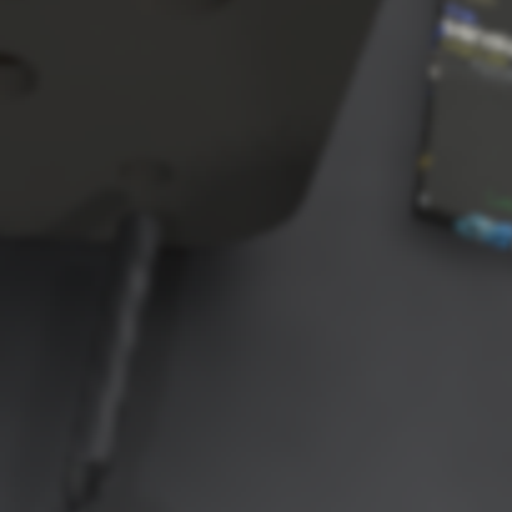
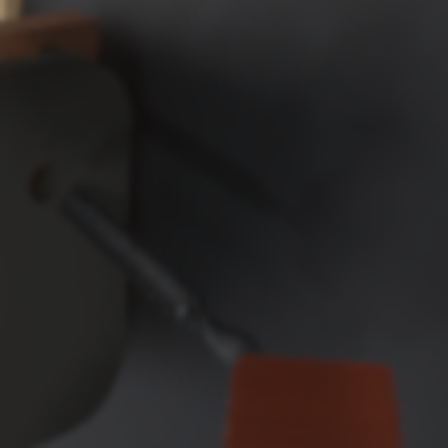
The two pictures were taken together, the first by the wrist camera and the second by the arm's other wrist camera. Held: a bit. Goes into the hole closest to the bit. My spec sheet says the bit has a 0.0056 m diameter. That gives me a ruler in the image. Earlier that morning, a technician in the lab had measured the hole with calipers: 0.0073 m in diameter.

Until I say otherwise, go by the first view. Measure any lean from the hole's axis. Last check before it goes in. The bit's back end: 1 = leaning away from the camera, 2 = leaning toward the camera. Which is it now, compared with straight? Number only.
2
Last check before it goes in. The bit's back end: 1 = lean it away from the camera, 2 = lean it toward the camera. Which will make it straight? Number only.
1
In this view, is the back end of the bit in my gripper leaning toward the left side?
Yes
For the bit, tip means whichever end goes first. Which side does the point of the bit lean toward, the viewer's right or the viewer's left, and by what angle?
The viewer's right, 8°
